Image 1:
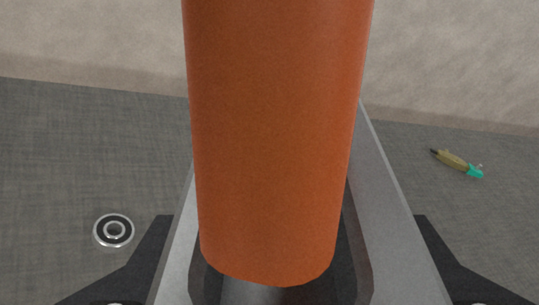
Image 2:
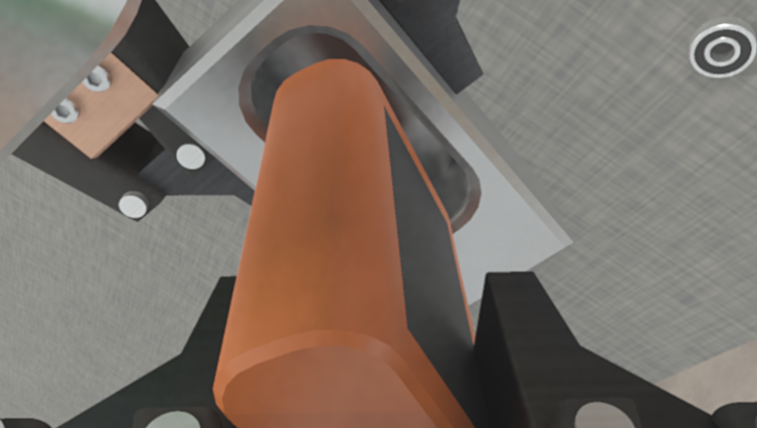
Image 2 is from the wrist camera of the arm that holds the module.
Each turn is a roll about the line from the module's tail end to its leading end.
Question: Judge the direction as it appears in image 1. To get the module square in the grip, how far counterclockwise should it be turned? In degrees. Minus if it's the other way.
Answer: -26.4

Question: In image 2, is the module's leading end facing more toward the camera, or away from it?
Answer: away
